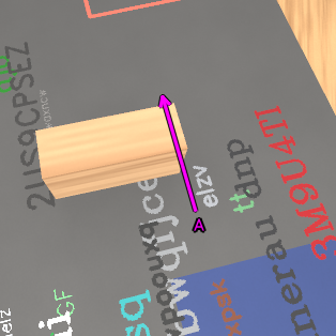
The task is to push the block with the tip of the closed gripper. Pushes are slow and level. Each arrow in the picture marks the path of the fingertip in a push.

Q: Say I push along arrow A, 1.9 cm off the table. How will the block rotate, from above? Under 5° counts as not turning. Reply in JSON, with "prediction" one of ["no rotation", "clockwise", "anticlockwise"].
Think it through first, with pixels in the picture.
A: The push goes from [195, 210] to [162, 96].
In the picture, it goes mostly up.
The center of mass is at [112, 153].
The push's line passes right of the center of mass.
Pushing up, right of the center of mass, turns it counterclockwise.
Answer: {"prediction": "anticlockwise"}
